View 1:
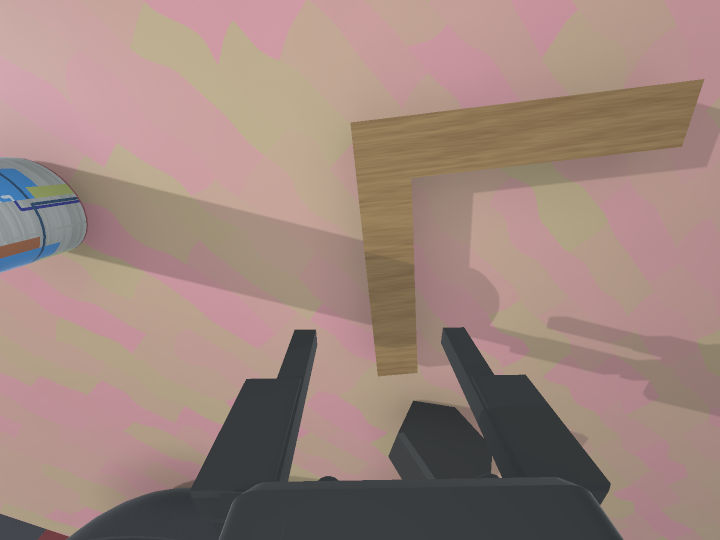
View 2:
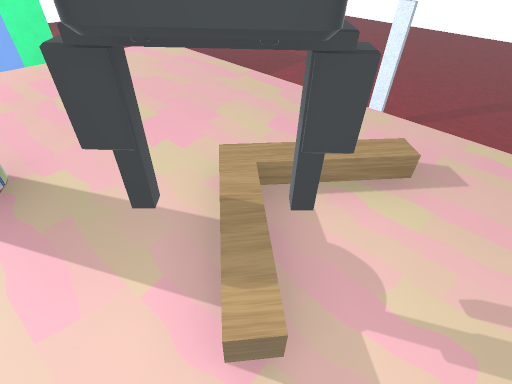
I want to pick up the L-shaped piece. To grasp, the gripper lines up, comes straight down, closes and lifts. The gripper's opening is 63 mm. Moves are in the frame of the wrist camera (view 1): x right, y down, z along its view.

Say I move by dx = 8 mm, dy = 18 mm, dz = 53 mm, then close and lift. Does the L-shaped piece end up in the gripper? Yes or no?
Yes
